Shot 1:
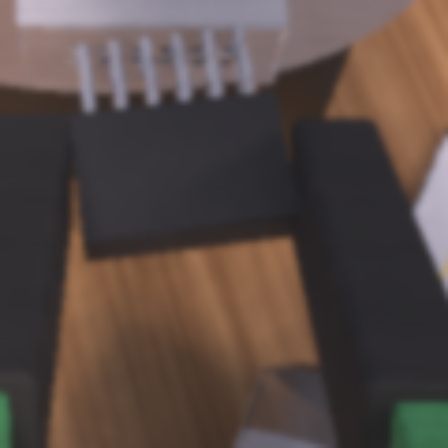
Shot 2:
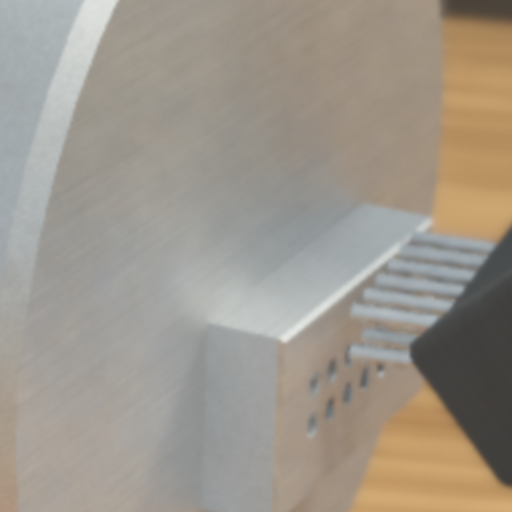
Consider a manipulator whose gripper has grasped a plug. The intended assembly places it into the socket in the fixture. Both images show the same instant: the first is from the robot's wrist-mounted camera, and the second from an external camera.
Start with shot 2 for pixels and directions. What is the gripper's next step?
Swing the plug's back end 4° down in the image and 7° towards the camera, pivoting on its leading end. Shift the plug 6.5 mm down in the image and 1.9 mm away from the camera. Then guide it straight in.
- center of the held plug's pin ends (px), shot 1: (160, 44)
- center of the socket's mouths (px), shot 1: (150, 56)
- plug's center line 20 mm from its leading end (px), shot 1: (187, 222)
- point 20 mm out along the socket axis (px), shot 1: (150, 227)
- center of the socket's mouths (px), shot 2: (358, 367)
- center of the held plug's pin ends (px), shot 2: (382, 293)
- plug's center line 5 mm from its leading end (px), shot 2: (439, 301)
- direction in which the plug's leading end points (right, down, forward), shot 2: [-0.96, -0.13, 0.26]
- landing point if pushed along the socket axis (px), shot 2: (367, 289)
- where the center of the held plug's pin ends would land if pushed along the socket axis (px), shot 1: (160, 33)
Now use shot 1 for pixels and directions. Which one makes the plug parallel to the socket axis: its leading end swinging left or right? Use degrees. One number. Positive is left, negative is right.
-8
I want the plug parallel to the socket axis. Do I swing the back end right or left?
left
